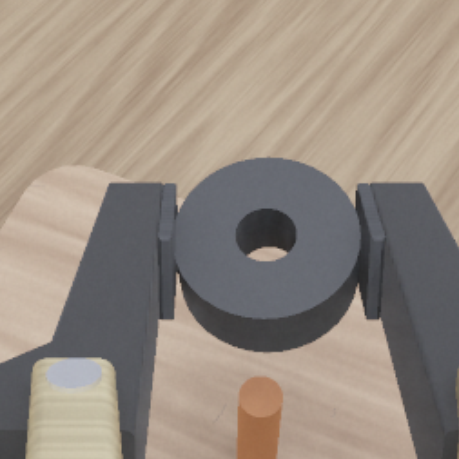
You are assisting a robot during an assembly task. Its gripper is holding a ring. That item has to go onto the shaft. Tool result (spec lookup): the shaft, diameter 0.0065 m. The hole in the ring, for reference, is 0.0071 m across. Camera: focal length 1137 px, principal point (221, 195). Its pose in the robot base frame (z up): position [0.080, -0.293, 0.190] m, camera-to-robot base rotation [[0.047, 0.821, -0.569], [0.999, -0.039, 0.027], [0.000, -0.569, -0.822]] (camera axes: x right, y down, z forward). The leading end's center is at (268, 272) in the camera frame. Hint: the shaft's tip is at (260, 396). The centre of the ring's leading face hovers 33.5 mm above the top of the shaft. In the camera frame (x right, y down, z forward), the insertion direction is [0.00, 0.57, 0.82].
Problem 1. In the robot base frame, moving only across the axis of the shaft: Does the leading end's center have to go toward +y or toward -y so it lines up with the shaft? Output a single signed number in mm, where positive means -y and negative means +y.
0.1
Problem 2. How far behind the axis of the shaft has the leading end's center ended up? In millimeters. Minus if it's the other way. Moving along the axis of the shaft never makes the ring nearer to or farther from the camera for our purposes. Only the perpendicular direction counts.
1.0
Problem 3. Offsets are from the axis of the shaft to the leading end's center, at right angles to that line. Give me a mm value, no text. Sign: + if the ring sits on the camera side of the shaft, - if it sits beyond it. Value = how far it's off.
-1.0
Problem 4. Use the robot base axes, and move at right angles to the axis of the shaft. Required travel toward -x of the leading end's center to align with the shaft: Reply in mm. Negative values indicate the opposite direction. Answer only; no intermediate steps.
-1.0
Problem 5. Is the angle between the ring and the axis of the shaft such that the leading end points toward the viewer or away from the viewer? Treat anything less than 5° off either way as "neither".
neither
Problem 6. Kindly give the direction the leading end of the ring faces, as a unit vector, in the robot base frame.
[-0.02, 0.07, -1.00]
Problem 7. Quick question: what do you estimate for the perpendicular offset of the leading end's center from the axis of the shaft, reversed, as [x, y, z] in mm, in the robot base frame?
[1.0, -0.1, 0.0]
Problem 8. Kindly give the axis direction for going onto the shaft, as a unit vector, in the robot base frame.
[0.00, 0.00, -1.00]
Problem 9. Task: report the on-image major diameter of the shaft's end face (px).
45 px
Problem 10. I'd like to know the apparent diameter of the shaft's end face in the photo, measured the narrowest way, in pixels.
41 px
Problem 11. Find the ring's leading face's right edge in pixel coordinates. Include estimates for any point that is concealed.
(358, 275)
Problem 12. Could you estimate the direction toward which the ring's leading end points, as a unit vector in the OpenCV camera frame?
[0.07, 0.55, 0.84]
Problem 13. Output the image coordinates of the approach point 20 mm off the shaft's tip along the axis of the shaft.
(265, 331)
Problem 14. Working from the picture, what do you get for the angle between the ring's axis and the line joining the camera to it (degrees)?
29°
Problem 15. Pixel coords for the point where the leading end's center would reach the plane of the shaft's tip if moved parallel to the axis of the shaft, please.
(260, 390)
